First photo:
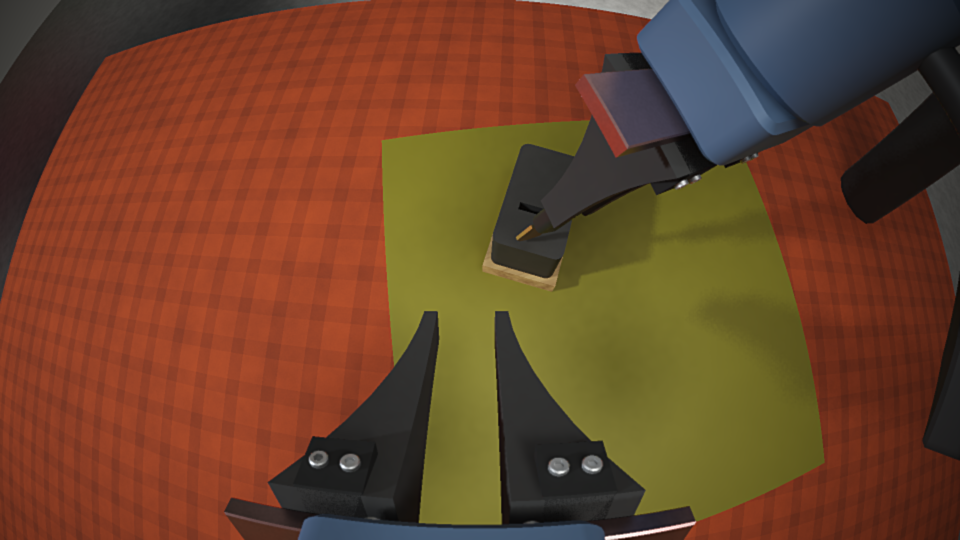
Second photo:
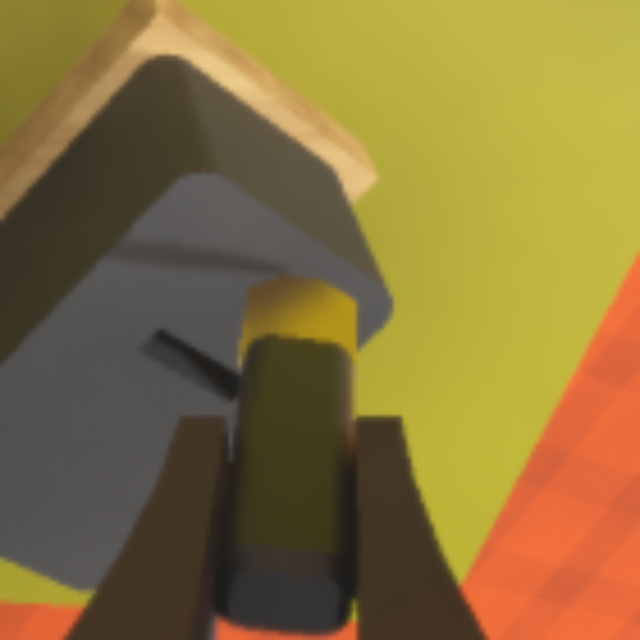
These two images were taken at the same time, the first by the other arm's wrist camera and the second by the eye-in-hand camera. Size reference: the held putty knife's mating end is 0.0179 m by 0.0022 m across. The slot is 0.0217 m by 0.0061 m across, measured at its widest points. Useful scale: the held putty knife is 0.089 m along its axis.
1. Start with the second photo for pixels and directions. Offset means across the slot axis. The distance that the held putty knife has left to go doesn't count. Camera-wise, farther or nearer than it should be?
Nearer
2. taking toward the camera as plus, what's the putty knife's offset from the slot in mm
+14 mm
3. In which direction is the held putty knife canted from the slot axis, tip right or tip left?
right
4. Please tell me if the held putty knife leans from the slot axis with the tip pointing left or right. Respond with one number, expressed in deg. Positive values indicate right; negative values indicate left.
+10.4
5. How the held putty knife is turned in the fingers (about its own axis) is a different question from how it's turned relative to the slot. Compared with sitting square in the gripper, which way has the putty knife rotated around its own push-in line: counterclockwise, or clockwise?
It has rotated clockwise, by 8.3 degrees.
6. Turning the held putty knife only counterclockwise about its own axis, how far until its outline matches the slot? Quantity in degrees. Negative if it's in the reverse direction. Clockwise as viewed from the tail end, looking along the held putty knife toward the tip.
-34.9
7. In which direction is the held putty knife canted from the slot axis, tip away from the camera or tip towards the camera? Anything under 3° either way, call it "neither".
away
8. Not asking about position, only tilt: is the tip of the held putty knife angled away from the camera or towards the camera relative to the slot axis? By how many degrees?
away, 14.7°
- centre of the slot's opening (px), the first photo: [533, 209]
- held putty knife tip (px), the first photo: [523, 239]
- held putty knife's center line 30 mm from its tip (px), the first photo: [542, 225]
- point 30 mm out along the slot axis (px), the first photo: [539, 188]
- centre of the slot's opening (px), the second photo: [196, 366]
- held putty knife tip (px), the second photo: [302, 279]
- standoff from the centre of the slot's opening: 2 mm
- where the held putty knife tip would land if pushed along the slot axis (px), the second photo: [299, 271]
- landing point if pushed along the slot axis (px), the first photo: [523, 241]
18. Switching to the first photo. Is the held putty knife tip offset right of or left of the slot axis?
left
